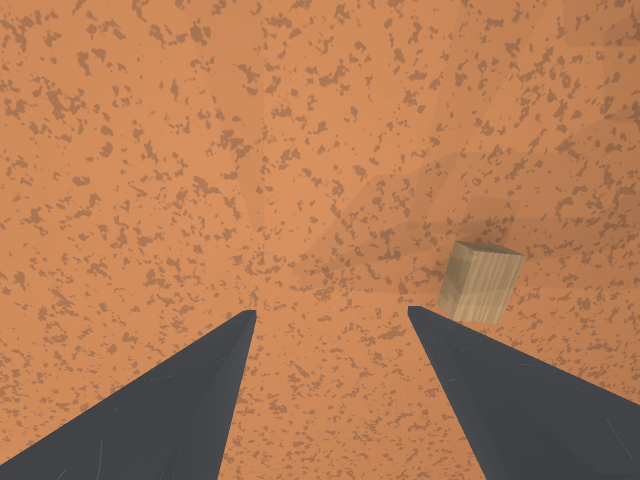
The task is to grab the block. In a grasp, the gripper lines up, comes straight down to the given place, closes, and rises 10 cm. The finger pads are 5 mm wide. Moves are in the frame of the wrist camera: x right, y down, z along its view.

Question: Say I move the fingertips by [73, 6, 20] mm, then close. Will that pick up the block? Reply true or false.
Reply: true

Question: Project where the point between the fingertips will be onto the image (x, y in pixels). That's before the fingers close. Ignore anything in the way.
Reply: [468, 312]

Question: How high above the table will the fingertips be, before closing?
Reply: 9 mm
